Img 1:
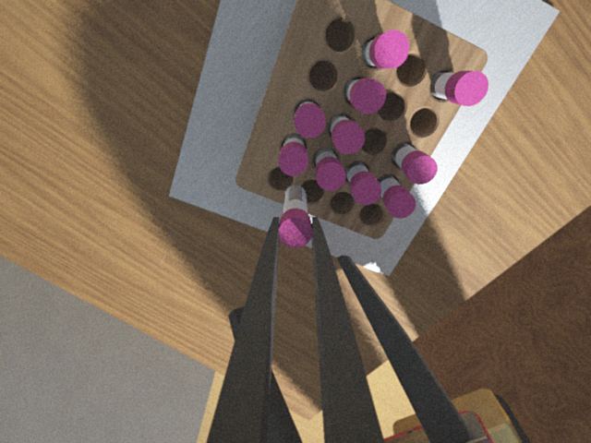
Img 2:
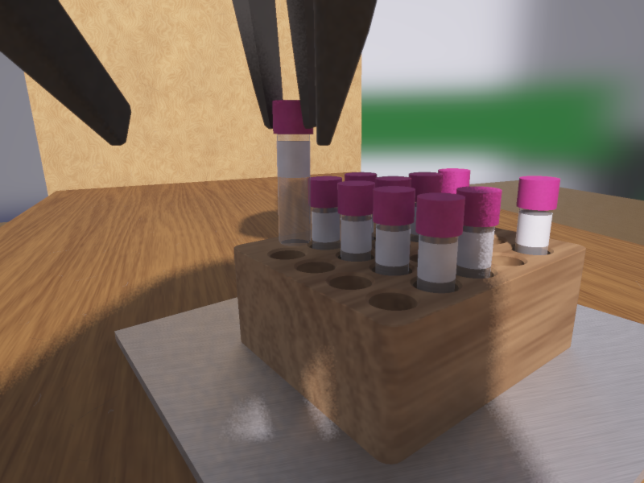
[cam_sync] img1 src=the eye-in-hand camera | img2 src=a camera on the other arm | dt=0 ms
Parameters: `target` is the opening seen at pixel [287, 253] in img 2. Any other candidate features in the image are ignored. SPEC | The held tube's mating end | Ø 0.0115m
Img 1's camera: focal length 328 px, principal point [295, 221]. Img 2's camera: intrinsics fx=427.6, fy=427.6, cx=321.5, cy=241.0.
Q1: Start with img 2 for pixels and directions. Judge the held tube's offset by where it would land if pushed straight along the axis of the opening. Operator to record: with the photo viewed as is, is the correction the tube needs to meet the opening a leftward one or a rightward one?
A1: Leftward
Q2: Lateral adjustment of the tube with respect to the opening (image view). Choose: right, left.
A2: Left
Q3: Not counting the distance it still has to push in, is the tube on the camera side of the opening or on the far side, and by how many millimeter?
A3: On the camera side, 9.9 mm.
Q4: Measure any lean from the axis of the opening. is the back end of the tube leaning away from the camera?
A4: yes
